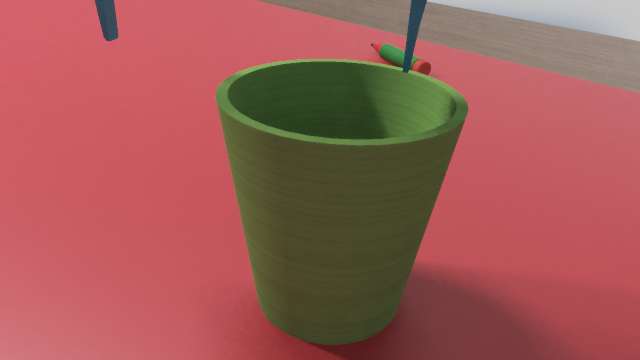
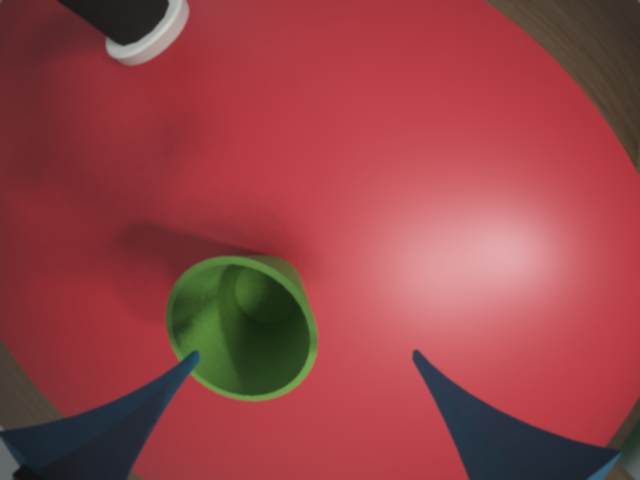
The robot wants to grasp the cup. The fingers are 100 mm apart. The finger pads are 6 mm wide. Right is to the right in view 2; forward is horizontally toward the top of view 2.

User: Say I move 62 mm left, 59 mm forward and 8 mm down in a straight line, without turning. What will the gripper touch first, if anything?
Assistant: Nothing
